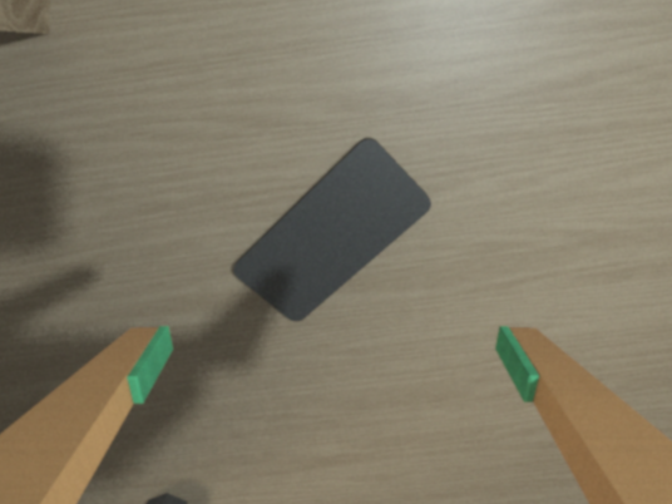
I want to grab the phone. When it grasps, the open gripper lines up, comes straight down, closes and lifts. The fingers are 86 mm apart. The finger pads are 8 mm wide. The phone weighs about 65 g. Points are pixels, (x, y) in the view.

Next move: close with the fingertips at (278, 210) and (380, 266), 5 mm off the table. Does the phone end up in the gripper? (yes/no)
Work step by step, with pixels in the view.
Way in: clear.
The fingers overlap it by 4 mm from their tips.
Width at the pads: 71 mm
Once gripped, the pads press on it about 15° from head-on.
Weight: about 65 g
Center of mass: (329, 236), 1 mm horizontally from the middle of where it's gripped
The pads can hold that.
Answer: yes
